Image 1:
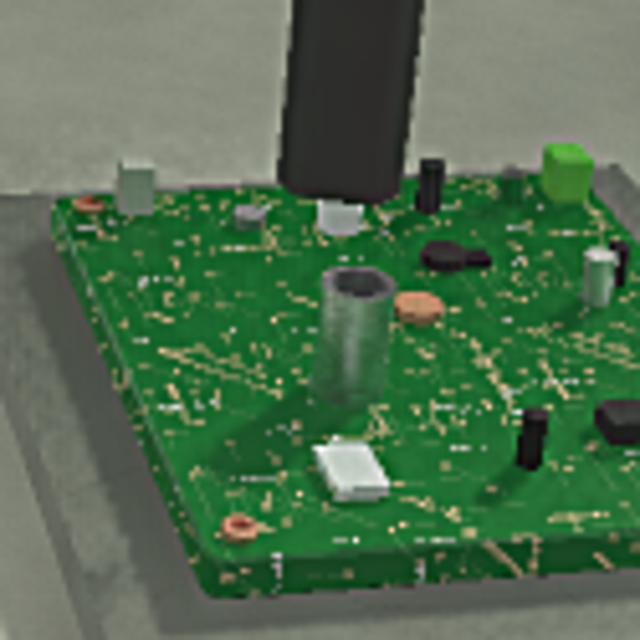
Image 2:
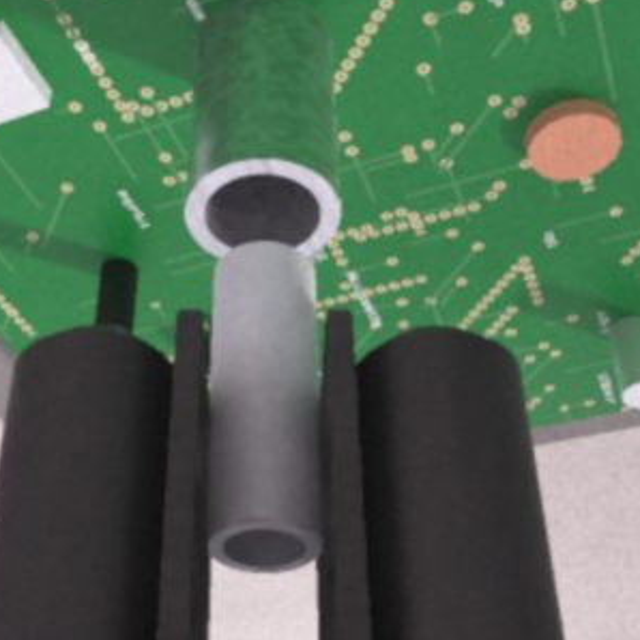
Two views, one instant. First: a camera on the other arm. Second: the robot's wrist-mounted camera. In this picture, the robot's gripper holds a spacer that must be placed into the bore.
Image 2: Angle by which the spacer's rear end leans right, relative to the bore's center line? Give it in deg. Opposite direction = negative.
0

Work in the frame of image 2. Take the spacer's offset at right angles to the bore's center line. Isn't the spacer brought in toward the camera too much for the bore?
Yes

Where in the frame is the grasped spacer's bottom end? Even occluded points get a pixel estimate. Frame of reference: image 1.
[338, 226]

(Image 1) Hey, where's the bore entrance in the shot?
[359, 282]

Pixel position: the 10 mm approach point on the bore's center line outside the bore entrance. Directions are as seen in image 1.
[366, 218]

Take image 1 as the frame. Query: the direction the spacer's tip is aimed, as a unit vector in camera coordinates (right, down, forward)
[-0.03, 0.90, 0.44]

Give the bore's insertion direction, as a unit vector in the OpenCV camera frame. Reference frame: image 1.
[-0.03, 0.90, 0.44]

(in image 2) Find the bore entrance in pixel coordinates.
[262, 215]

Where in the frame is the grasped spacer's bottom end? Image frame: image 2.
[264, 275]

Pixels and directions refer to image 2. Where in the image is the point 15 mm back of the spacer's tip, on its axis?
[263, 495]

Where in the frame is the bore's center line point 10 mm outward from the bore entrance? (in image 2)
[262, 334]

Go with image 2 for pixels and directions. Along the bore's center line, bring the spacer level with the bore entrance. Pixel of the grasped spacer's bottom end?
[264, 176]

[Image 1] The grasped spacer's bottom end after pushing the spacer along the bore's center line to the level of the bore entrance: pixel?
[332, 279]

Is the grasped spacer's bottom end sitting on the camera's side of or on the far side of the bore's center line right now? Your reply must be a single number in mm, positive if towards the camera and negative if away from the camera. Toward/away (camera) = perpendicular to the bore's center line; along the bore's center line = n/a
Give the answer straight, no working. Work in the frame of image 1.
-0.2
